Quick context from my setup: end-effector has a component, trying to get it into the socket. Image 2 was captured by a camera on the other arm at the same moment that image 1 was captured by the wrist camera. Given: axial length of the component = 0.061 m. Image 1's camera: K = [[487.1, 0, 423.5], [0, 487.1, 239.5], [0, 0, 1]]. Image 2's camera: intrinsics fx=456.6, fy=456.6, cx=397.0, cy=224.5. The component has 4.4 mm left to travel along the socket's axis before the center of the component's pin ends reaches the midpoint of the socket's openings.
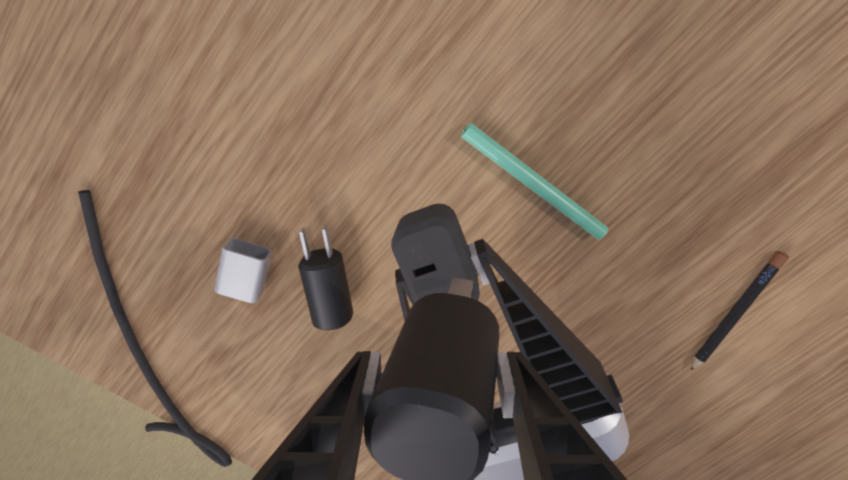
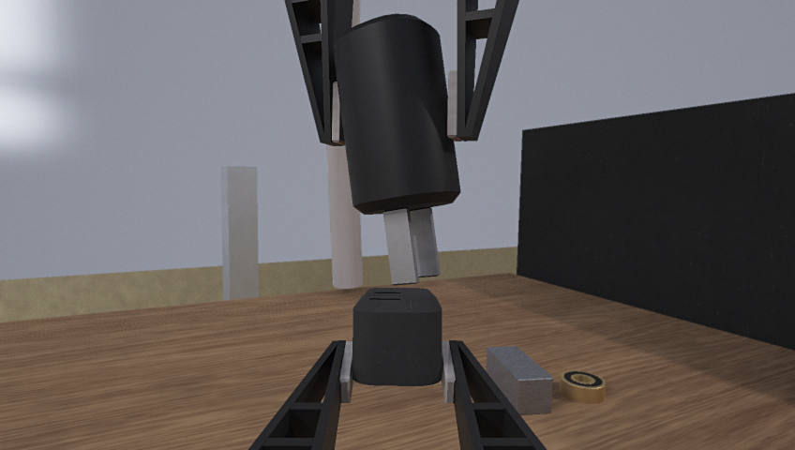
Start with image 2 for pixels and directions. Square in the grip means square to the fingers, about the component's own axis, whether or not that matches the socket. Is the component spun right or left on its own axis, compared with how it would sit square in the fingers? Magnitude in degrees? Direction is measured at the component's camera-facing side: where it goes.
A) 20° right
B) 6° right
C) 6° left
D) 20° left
C
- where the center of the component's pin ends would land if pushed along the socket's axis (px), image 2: [417, 298]
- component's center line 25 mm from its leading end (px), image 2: [404, 179]
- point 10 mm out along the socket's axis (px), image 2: [386, 256]
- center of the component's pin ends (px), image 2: [417, 280]
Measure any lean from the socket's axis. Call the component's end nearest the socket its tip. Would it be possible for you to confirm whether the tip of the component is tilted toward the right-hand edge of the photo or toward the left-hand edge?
It is tilted toward the right-hand edge.
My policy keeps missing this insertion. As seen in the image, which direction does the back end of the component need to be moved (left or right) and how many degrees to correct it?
Right, 8 degrees
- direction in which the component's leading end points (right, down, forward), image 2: [0.13, 0.99, -0.03]
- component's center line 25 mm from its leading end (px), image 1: [449, 344]
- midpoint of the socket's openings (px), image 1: [431, 287]
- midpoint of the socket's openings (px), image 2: [386, 295]
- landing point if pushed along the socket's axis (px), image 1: [460, 292]
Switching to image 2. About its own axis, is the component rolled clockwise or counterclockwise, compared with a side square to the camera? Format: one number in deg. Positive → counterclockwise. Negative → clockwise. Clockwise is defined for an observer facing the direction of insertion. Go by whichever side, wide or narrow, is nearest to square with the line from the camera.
-27
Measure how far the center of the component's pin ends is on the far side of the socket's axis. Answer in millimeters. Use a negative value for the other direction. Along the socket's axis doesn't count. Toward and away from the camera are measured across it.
-5
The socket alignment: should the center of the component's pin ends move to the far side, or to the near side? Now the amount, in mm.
5 mm to the far side
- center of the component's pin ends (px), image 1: [460, 298]
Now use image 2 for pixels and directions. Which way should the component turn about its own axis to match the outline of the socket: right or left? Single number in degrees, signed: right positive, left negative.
+27
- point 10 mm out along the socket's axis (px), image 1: [430, 301]
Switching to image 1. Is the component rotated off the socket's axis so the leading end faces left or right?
right
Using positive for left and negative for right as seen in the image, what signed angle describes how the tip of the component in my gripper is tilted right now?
-7°
